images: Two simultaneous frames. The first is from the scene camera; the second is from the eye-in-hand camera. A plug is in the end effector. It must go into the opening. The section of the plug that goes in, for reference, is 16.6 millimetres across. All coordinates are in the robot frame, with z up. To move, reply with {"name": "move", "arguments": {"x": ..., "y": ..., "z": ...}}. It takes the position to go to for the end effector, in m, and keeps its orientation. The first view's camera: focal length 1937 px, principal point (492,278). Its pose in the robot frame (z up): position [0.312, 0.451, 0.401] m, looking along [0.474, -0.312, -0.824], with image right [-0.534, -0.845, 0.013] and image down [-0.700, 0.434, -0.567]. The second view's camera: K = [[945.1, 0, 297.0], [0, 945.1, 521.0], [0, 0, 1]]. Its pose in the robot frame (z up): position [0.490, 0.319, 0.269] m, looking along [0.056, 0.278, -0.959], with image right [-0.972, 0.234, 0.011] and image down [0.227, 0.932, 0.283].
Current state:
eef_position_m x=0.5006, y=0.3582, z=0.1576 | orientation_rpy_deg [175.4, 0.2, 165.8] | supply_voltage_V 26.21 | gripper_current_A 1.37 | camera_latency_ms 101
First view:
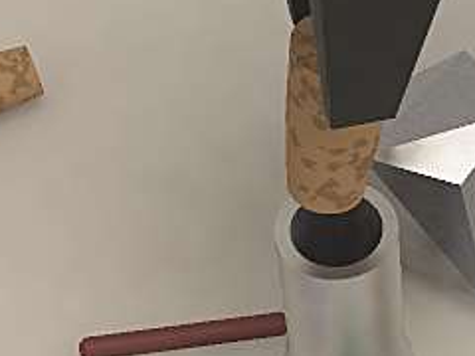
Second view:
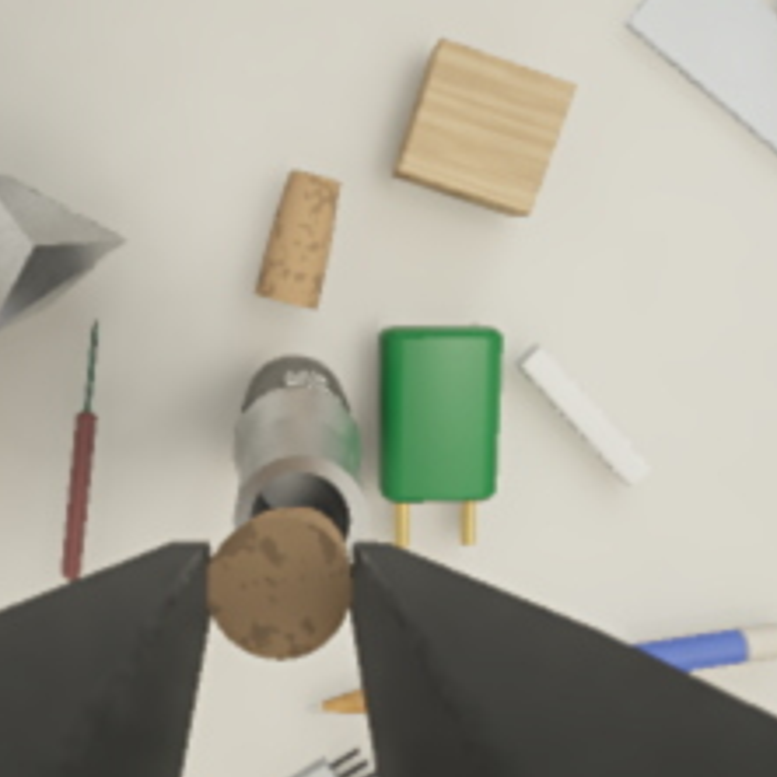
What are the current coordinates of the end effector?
x=0.5006, y=0.3582, z=0.1576
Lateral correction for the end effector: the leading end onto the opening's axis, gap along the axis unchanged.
{"name": "move", "arguments": {"x": 0.4998, "y": 0.3573, "z": 0.1576}}
